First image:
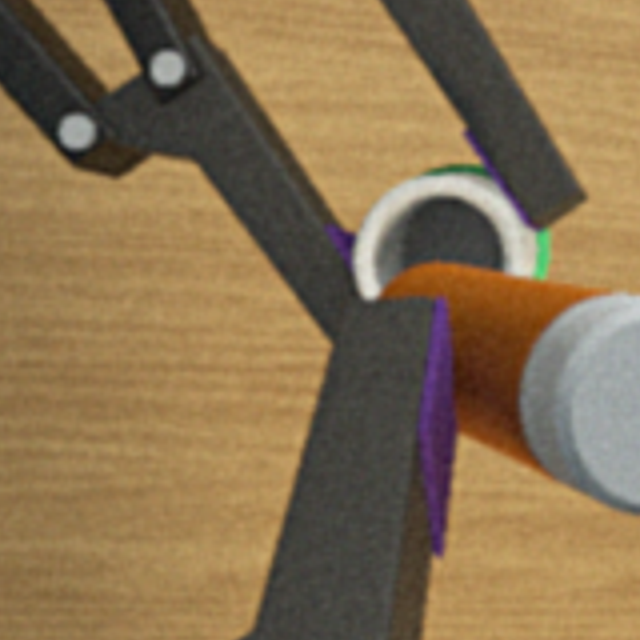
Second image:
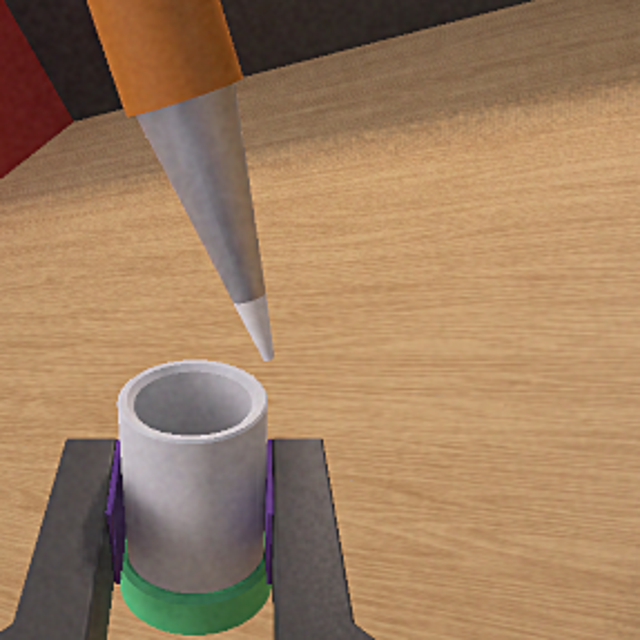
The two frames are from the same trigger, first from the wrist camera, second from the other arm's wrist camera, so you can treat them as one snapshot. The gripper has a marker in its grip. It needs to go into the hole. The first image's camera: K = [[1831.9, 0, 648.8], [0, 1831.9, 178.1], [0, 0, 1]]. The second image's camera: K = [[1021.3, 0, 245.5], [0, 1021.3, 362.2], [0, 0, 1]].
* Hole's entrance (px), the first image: (437, 259)
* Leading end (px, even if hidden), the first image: (360, 313)
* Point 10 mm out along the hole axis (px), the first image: (427, 264)
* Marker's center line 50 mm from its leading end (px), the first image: (468, 347)
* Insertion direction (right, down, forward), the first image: [0.01, -0.01, 1.00]
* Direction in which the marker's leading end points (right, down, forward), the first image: [-0.36, 0.00, 0.93]
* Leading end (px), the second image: (269, 358)
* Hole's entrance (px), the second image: (192, 397)
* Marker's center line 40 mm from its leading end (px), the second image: (179, 80)
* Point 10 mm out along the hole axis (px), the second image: (191, 337)
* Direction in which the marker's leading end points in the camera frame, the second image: [0.30, 0.90, 0.31]
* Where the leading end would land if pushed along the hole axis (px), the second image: (268, 397)
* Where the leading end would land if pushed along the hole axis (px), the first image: (368, 308)

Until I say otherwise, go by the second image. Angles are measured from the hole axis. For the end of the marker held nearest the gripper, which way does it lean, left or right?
left

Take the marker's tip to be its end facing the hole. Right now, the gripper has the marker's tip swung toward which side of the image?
Right

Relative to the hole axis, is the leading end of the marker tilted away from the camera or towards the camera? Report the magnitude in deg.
Towards, 13°

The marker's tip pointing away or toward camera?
toward

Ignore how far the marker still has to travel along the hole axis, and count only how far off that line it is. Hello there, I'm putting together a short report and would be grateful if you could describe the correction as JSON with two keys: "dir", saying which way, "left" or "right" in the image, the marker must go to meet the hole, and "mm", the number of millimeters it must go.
{"dir": "left", "mm": 11.0}

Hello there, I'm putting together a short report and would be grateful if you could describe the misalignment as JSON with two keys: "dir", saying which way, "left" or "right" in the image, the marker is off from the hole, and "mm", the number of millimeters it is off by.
{"dir": "right", "mm": 11.0}
